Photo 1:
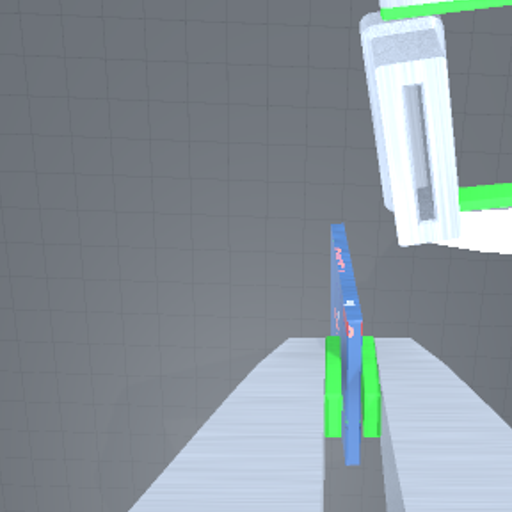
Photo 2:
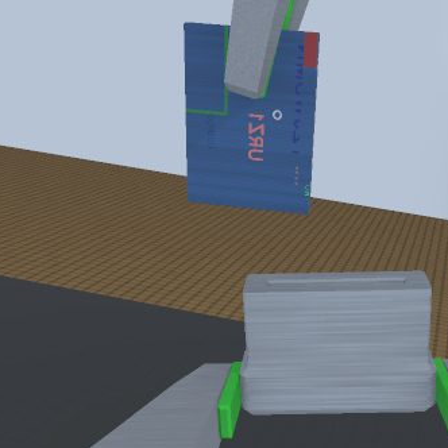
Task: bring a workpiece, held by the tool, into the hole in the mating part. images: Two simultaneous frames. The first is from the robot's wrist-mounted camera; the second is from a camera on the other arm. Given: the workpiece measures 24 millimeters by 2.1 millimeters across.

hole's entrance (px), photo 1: [420, 157]
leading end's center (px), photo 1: [336, 289]
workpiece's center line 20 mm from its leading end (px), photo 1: [346, 351]
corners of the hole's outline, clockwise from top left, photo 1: [404, 88], [421, 86], [435, 220], [420, 222]
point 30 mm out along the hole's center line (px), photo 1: [441, 250]
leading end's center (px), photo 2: [248, 207]
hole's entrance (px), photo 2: [336, 281]
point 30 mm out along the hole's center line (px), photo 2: [334, 105]
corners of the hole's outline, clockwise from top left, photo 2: [269, 280], [403, 277], [405, 282], [268, 284]
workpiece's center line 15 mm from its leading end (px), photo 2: [249, 127]
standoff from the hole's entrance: 1.02 cm
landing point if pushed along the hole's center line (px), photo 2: [251, 257]
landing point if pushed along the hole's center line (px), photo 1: [335, 257]
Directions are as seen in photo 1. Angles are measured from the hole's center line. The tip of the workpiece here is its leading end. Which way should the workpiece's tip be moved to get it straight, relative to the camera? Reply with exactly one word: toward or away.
toward
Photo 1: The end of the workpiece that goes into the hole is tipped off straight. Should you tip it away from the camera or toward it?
toward
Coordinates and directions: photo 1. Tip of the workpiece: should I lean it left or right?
Right.
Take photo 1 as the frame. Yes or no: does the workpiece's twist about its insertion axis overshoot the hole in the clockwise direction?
Yes
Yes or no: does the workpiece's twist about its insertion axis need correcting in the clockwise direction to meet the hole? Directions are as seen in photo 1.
No
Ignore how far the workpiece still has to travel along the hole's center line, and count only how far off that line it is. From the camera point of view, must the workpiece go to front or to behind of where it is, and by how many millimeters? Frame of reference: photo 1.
To front, 17.1 mm
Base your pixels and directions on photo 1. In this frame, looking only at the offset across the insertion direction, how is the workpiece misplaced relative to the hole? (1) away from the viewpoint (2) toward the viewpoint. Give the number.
1
